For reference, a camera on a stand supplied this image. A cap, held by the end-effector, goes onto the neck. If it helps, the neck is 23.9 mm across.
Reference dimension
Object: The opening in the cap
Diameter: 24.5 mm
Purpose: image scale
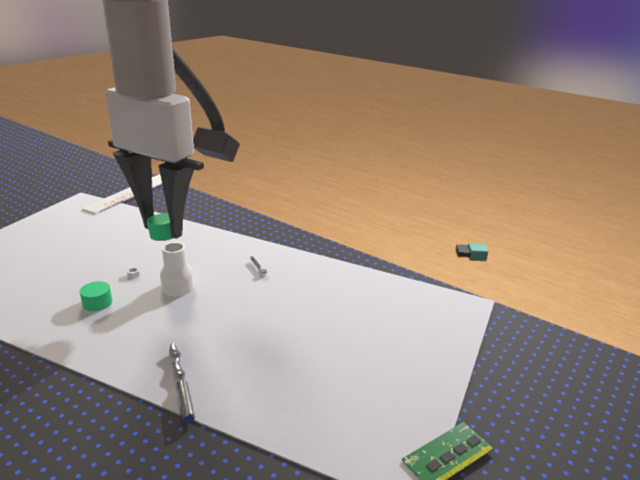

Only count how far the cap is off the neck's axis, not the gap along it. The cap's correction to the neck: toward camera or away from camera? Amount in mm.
Away from camera, 8 mm.

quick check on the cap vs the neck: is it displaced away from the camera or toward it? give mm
toward the camera, 8 mm

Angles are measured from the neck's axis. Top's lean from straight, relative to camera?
4° away from the camera.

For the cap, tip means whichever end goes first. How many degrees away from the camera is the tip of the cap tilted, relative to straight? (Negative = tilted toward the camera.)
-4°
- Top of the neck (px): (173, 247)
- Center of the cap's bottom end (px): (164, 234)
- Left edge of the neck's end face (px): (162, 248)
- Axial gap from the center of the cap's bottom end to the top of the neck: 19 mm
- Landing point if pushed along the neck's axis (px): (166, 251)
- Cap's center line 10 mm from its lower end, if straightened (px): (163, 226)
